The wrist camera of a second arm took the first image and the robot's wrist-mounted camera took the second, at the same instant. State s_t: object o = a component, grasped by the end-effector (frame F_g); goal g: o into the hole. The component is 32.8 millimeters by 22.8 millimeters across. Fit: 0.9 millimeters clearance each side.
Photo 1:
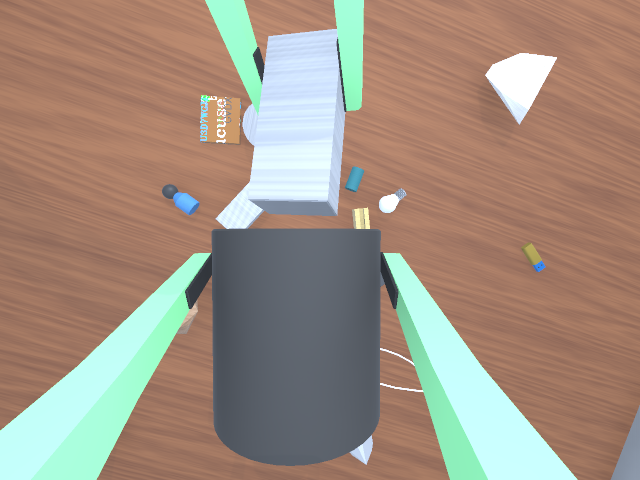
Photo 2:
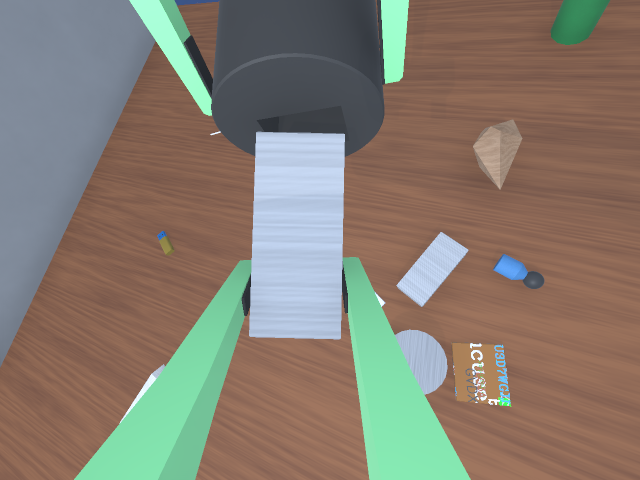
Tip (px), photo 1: (294, 208)
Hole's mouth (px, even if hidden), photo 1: (295, 229)
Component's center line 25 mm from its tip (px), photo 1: (300, 153)
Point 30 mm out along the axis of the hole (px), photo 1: (295, 161)
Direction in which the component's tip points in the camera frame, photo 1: [-0.09, 0.98, -0.15]
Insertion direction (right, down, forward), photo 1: [0.00, 1.00, 0.03]
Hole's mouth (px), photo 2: (305, 131)
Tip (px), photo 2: (302, 143)
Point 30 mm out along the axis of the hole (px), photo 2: (306, 196)
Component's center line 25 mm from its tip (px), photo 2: (300, 204)
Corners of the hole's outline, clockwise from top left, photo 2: (256, 120), (341, 105), (349, 140), (278, 151)
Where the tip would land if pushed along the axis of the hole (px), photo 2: (302, 124)
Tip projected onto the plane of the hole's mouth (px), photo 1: (294, 229)
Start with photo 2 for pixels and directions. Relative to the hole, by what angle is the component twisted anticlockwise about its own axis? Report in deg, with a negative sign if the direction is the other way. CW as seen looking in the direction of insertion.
-13
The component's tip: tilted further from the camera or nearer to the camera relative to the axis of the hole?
Nearer
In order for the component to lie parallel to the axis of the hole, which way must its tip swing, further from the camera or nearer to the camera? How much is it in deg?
11° further
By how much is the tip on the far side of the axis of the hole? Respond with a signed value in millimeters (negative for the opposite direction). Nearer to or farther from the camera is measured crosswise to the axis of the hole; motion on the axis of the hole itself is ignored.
-4.7
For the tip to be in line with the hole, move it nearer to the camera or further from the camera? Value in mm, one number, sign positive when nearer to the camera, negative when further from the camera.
-4.7
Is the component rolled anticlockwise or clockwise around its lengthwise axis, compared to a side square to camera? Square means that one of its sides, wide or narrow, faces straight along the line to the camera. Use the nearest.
Anticlockwise
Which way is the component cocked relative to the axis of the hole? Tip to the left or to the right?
Right
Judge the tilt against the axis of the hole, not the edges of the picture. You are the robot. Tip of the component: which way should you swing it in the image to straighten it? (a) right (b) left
b
